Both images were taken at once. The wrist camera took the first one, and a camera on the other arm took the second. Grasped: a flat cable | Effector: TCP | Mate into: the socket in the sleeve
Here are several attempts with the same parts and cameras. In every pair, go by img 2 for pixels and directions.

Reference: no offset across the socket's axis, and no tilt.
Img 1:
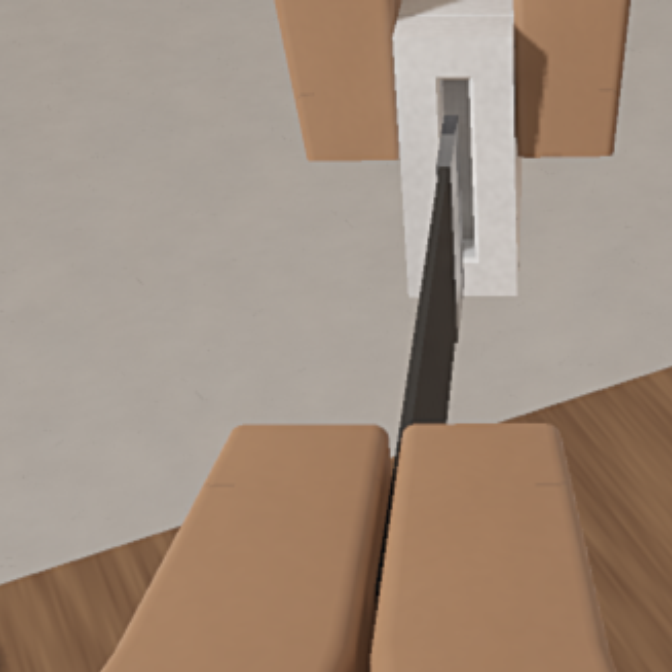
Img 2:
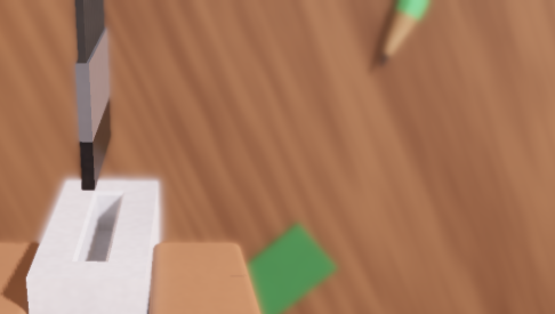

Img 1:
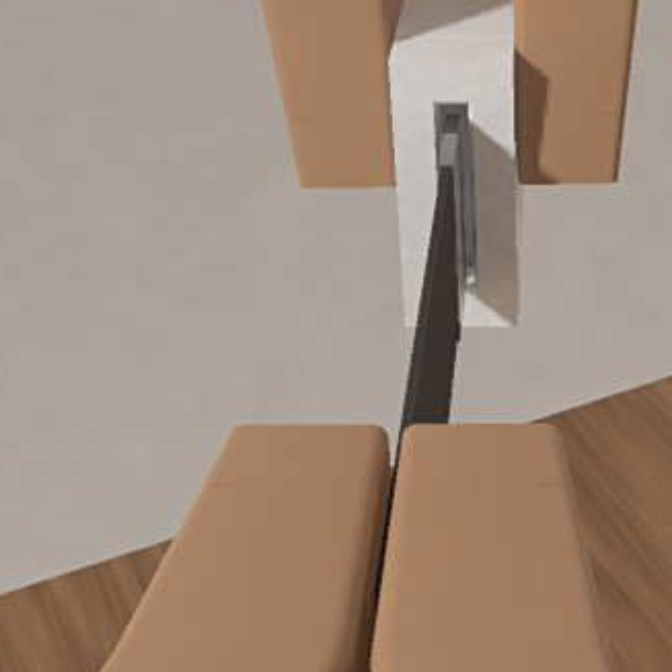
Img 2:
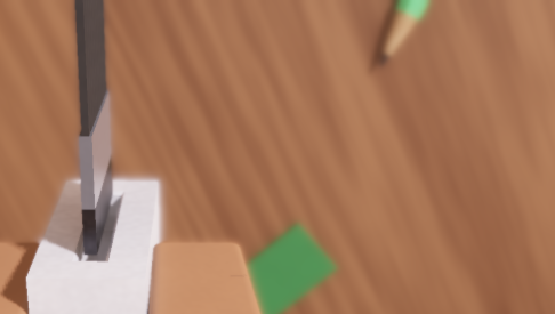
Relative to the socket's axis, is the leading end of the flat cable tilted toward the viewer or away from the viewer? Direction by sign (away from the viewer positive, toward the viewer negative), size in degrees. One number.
0
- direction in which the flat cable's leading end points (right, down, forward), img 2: [0.00, 0.90, 0.44]

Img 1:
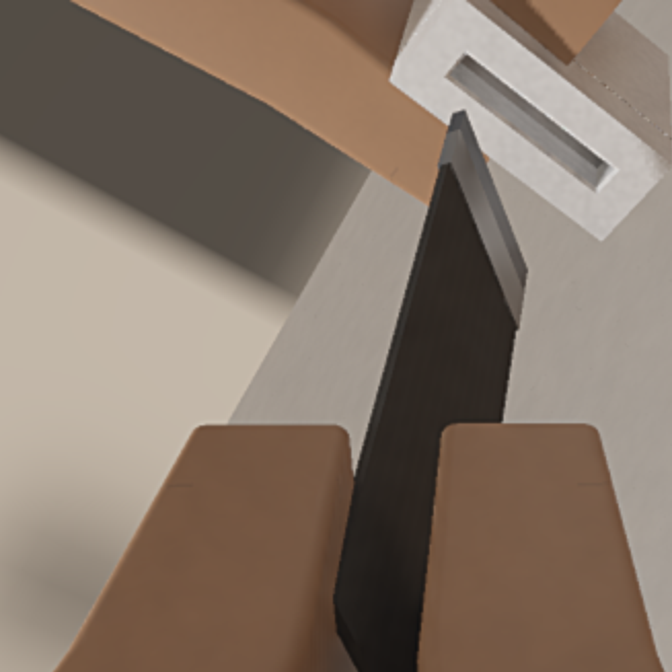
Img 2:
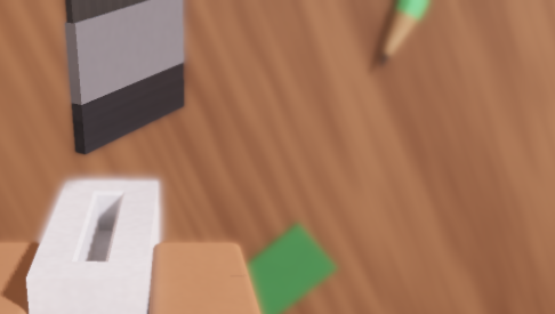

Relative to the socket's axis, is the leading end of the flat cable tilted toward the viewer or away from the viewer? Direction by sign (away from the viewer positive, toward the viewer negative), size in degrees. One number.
2
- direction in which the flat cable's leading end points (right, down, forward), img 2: [0.02, 0.88, 0.47]

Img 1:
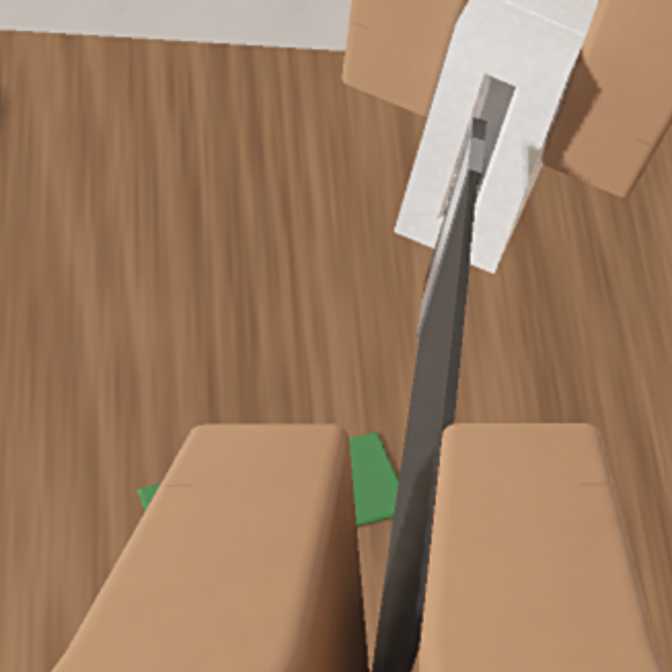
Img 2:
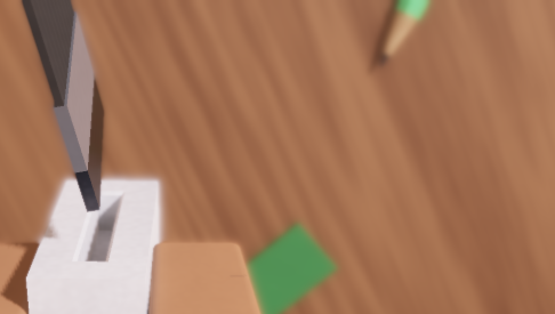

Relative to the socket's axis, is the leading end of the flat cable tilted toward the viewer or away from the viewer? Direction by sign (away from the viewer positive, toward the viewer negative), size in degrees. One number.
17
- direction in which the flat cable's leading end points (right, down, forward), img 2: [0.17, 0.71, 0.69]
